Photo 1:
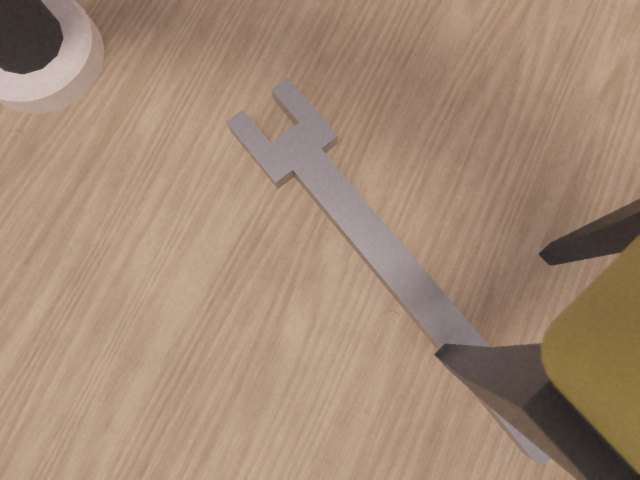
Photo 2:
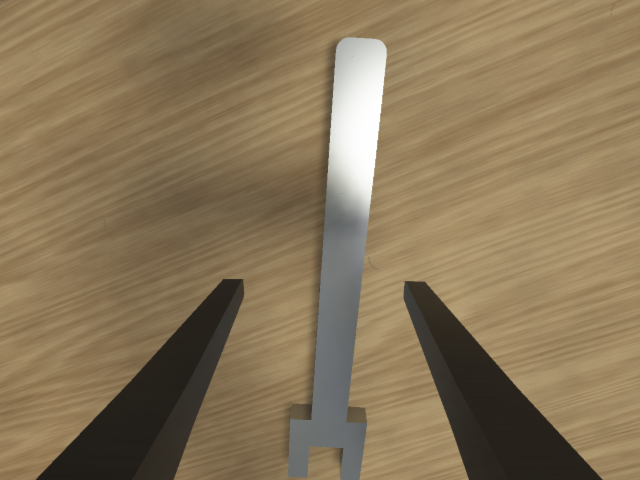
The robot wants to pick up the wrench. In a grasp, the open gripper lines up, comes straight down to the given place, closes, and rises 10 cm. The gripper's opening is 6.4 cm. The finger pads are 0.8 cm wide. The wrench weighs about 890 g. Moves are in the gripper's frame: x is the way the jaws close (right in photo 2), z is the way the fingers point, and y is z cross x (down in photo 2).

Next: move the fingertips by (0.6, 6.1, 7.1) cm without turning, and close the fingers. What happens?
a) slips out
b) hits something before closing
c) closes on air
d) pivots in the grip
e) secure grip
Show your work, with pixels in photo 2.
Open fingertips: (282, 319) and (383, 321)
Their height above the table: 0.6 cm
Way in: clear.
The fingers overlap it by 0.8 cm from their tips.
Width at the pads: 2.4 cm
Once gripped, the pads press on it head-on.
Weight: about 890 g
Center of mass: (336, 320), 0.0 cm horizontally from the middle of where it's gripped
The pads can hold that.
Answer: e
